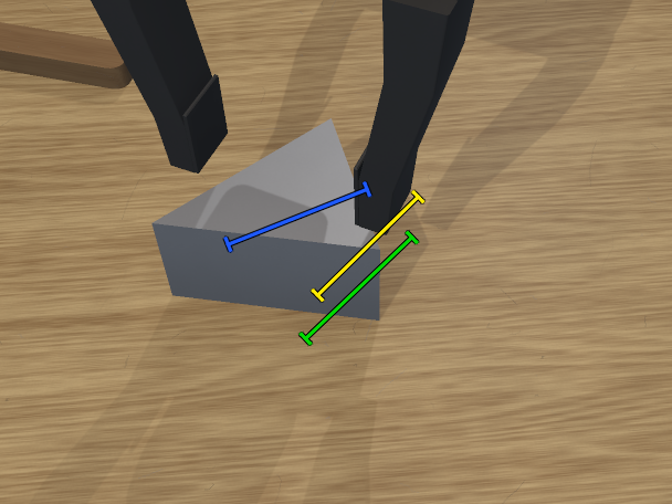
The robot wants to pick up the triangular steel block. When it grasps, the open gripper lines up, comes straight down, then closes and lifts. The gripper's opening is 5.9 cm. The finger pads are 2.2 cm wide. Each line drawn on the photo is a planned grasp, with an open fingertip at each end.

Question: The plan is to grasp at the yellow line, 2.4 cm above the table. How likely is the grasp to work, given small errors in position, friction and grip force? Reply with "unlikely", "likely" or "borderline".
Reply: unlikely
